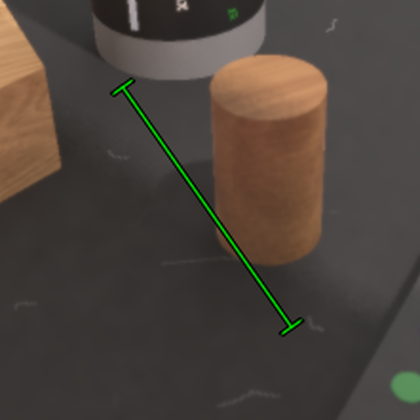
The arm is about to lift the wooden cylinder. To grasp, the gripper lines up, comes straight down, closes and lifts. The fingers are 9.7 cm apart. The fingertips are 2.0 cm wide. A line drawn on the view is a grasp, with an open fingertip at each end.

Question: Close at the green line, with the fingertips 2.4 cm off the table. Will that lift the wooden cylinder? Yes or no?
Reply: No
